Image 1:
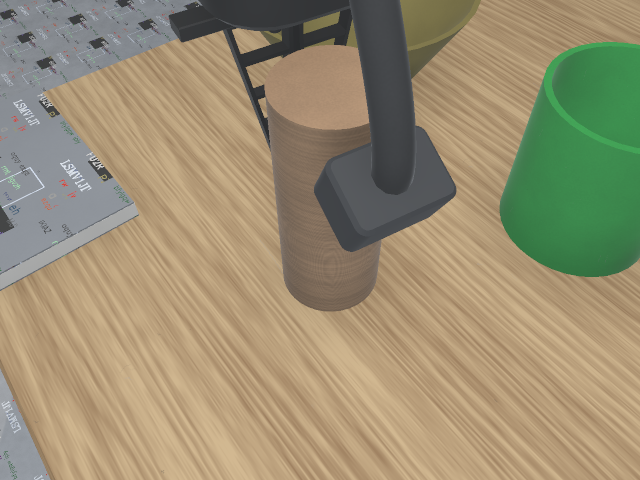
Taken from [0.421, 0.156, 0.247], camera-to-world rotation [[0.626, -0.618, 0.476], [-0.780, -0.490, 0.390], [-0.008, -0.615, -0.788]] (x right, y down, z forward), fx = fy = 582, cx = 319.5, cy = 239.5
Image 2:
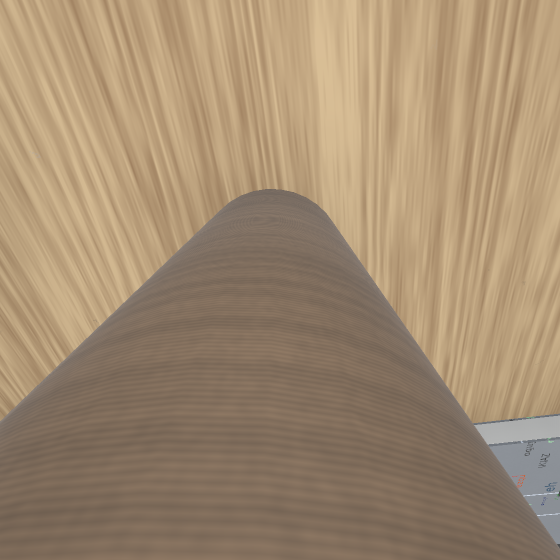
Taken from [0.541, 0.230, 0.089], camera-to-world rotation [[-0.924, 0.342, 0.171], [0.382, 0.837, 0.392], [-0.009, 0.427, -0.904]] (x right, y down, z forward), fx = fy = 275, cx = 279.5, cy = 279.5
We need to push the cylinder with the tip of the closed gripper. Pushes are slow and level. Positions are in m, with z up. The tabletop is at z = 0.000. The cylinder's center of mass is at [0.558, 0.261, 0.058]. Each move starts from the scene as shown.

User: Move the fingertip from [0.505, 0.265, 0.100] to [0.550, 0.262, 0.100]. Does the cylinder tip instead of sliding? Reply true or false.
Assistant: true

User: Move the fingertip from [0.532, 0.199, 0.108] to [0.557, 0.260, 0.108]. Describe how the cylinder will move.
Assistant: It starts to tip over.
